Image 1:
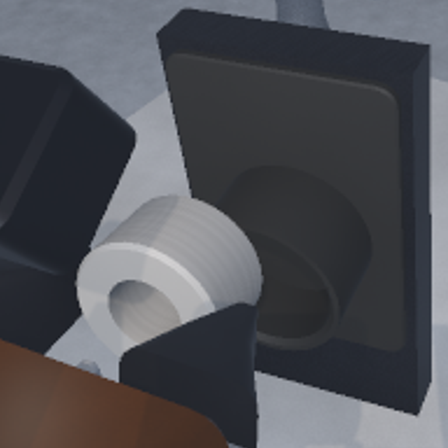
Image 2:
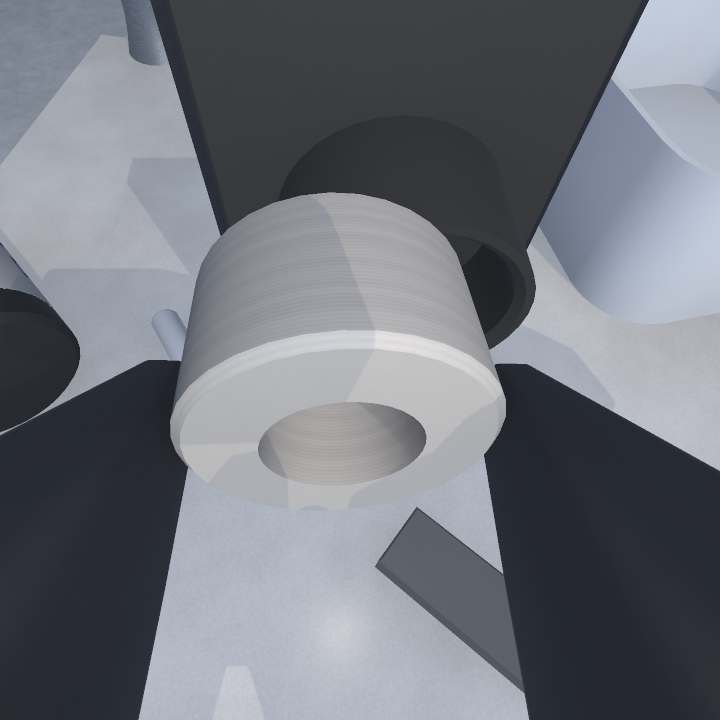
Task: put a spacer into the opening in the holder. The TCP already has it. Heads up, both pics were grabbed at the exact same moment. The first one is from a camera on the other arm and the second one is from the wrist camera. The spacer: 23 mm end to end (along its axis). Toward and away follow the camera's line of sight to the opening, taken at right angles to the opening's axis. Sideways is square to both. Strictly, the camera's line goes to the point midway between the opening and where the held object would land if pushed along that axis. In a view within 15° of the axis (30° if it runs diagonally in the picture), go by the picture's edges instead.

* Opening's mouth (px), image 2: (403, 318)
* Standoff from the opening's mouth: 7.9 mm
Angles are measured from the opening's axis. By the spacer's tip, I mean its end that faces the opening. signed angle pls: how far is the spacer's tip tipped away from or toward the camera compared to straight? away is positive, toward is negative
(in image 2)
+9°
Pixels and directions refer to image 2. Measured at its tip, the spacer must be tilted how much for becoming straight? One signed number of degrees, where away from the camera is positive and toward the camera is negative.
-9°
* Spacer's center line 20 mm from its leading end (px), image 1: (151, 306)
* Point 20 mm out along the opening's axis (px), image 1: (224, 344)
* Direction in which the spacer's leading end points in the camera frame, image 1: [0.33, -0.45, 0.83]
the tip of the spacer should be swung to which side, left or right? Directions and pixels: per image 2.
right
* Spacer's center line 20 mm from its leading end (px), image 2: (341, 425)
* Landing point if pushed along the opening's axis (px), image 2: (330, 269)
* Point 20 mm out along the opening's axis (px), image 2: (417, 418)
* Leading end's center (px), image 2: (332, 310)
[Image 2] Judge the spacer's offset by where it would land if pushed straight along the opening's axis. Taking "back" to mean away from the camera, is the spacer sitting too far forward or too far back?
too far forward
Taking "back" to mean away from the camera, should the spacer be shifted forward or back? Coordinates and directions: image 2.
back
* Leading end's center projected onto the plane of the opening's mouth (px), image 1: (207, 241)
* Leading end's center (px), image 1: (193, 261)
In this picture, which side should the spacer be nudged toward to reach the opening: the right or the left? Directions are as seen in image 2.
It should be nudged toward the right.
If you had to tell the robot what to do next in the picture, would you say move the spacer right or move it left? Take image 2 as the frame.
I'd say move it right.
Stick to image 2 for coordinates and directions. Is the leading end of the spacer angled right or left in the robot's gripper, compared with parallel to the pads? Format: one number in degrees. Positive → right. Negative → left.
-4
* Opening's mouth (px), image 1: (259, 289)
